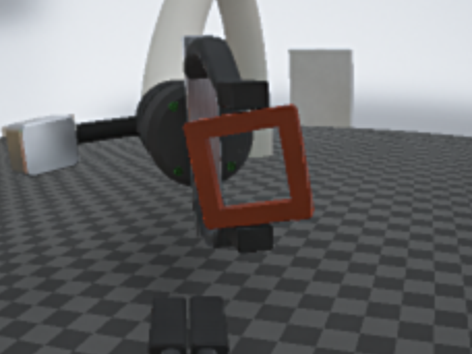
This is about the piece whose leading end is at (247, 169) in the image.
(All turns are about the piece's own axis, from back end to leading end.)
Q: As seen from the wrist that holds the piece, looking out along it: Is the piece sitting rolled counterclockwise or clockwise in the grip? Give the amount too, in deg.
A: clockwise, 8.8°
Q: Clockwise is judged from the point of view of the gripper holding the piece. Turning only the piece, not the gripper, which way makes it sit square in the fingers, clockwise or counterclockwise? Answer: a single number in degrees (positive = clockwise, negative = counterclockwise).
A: -8.8
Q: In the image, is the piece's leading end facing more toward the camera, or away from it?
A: toward
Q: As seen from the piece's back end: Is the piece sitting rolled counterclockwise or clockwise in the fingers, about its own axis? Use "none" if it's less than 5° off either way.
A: clockwise
